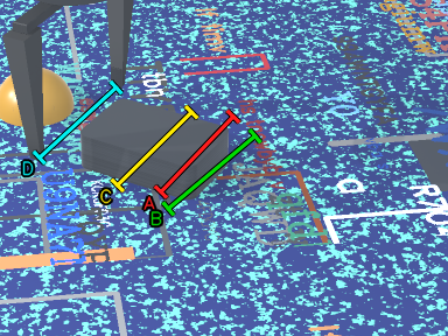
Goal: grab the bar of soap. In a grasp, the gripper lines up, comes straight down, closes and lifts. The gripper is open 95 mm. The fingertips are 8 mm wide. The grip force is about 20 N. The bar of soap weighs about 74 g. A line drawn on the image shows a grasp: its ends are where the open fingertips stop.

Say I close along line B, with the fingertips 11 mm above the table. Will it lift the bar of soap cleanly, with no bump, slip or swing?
No.
